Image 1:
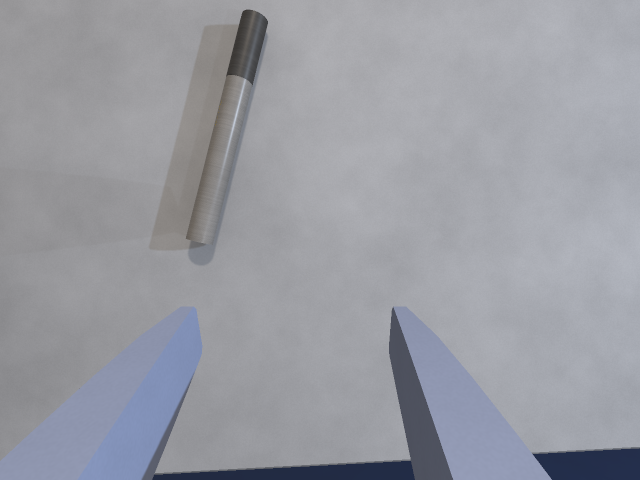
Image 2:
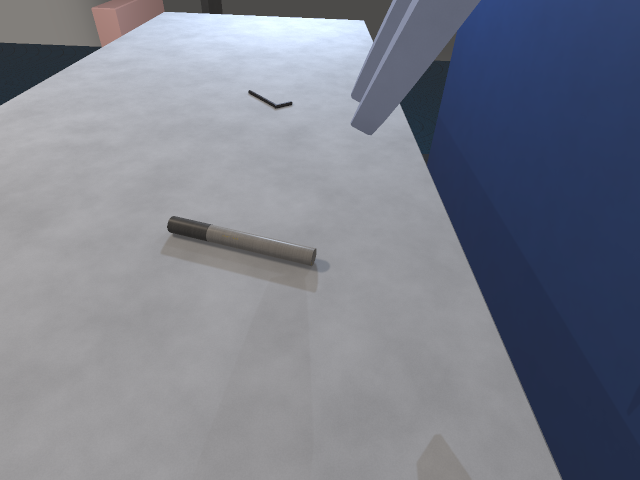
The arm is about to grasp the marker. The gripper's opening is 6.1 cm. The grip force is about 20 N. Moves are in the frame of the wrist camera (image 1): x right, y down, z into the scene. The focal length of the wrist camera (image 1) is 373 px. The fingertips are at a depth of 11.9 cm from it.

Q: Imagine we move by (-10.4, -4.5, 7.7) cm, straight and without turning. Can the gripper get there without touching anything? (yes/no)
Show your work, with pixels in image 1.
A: Path of the gripper's tip: (294, 328) to (106, 207)
Height above the table: 11.1 cm to 3.8 cm
Nothing is in the way.
Answer: yes
